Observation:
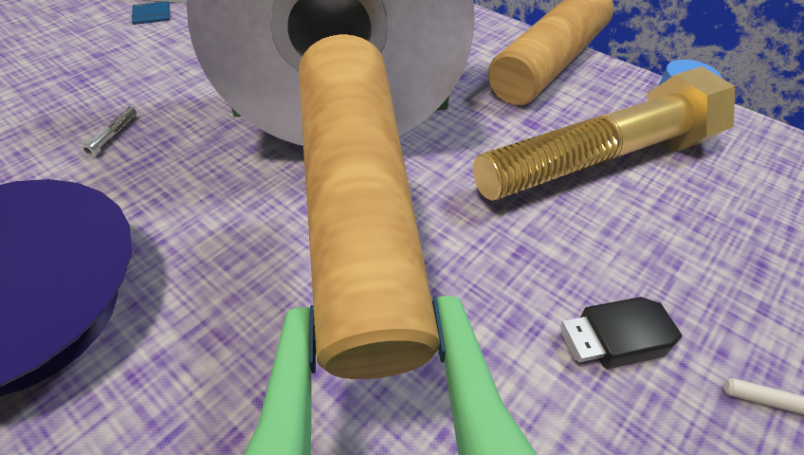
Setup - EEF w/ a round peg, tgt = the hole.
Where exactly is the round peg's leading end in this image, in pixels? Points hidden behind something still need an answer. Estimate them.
[341, 68]

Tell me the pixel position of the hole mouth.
[329, 30]

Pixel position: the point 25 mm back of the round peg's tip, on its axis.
[349, 122]

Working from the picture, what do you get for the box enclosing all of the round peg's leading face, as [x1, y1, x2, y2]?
[304, 36, 378, 96]

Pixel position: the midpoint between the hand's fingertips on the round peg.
[374, 306]

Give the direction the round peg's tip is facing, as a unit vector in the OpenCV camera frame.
[-0.14, -0.83, 0.54]

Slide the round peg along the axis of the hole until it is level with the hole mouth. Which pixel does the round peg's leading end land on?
[340, 38]

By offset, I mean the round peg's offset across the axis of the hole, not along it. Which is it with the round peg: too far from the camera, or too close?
Too far from the camera, 3.1 mm.

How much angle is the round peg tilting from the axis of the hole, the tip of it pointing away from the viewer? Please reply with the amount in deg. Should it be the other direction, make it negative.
-8.6

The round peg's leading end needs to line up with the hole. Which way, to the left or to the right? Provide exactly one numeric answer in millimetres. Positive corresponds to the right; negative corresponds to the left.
-3.8

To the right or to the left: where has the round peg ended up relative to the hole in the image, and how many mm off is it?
To the right, 3.8 mm

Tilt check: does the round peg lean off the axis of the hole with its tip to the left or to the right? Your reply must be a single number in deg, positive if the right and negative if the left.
-3.8

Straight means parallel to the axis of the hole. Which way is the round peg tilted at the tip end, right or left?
Left
